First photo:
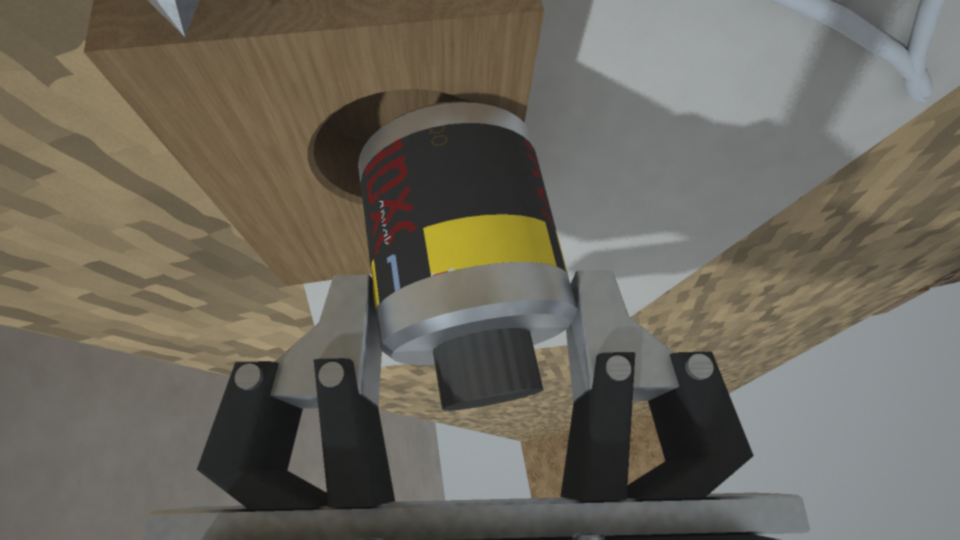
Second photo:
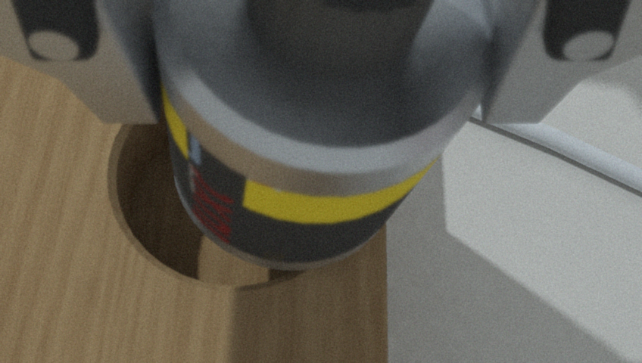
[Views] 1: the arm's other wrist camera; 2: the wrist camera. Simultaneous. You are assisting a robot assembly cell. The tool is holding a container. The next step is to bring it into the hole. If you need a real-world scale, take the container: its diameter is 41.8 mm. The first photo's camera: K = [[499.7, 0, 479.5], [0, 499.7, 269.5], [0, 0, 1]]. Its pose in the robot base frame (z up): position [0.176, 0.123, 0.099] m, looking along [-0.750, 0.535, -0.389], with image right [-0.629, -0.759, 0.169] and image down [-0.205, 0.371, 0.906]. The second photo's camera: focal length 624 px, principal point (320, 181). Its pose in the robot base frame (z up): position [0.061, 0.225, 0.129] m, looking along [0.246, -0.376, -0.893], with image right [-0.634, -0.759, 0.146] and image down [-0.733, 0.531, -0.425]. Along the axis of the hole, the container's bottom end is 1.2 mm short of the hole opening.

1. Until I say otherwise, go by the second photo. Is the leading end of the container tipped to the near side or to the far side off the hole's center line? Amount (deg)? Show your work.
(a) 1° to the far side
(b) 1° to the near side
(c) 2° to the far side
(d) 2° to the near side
If it were straight, the container would be seen about 27° from end-on
It's seen about 25° from end-on
Its tail end leans 27 - 25 = 2° to the near side, so its leading end points to the far side
Answer: c

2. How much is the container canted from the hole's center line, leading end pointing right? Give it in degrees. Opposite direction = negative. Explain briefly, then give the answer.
Leading end at (288, 163)
30 mm back along its center line: (312, 79)
If it were straight, that would be at (308, 70)
The difference has a component of 4.5 px right
At about 6.96 px/mm, that's 4.5 / 6.96 = 0.6 mm
Its tail end leans asin(0.6 / 30) = 1° that way, so its leading end points left
Answer: -1

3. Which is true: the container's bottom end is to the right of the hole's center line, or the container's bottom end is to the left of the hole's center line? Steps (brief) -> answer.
Leading end at (288, 163), hole at (236, 169)
Gap along the axis ≈ 1.2 mm
Pushed straight in, it lands at (287, 166)
Its miss has a component of 49.7 px right
Scale that way ≈ 5.37 px/mm
Offset = 49.7 / 5.37 = 9.3 mm
Answer: right

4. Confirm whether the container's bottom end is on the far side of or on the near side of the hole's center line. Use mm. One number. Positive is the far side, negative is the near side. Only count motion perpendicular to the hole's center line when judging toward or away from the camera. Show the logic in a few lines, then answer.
The second photo: leading end at (288, 163), hole at (236, 169)
The first photo: leading end at (445, 154), hole at (407, 158)
Let g be the gap along the axis, d the offset away from the second photo's camera, and s the offset to the right in the second photo
s ≈ 9.3 mm
In the second photo it looks 1.7 mm out along the axis: 0.44 g + 0.89 d - 0.08 s = 1.7
In the first photo it looks -0.1 mm out along the axis: 0.8 g - 0.59 d + 0.02 s = -0.1
Solving: g = 1.2 mm, d = 2.1 mm
Answer: 2.1
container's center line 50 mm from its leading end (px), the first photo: (484, 356)
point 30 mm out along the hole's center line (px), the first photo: (422, 270)
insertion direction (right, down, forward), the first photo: [-0.17, -0.91, 0.39]
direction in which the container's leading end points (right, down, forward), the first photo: [-0.19, -0.92, 0.34]
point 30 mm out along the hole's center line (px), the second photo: (242, 76)
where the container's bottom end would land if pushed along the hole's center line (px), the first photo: (445, 150)

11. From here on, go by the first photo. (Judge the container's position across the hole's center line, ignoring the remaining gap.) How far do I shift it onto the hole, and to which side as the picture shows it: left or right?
9.4 mm to the left

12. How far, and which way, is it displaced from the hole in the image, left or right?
9.4 mm right

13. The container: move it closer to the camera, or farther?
Farther
